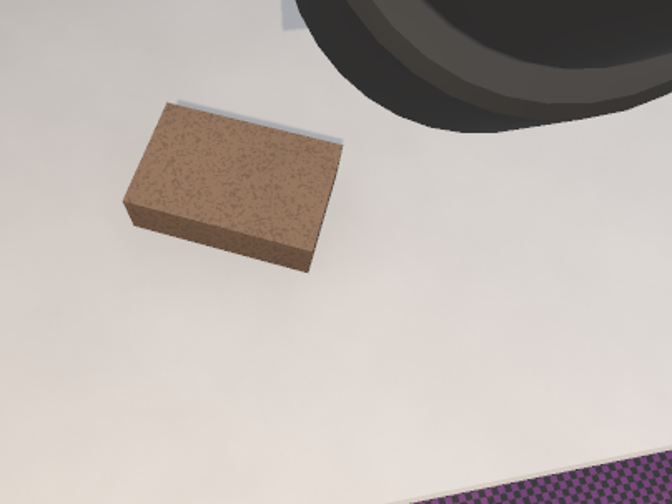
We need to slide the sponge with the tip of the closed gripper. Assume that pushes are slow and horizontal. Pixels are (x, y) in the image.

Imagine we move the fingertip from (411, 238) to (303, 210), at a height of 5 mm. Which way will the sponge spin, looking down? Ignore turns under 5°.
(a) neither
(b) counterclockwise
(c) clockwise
a
